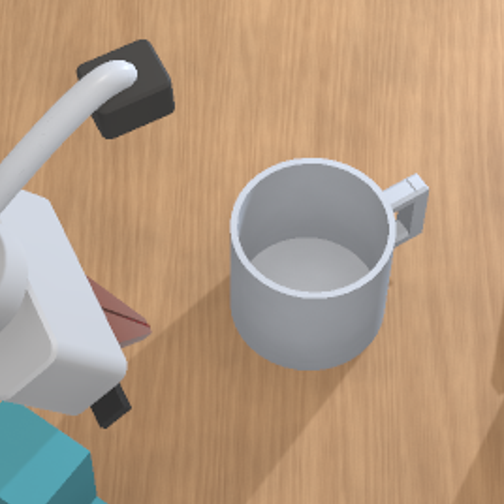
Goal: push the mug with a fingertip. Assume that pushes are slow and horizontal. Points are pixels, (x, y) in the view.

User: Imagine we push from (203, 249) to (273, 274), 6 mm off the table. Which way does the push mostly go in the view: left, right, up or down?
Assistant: right

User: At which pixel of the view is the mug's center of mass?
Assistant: (318, 267)

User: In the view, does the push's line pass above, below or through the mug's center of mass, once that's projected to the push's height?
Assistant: Through it

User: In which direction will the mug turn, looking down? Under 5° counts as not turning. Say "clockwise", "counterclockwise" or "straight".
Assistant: straight
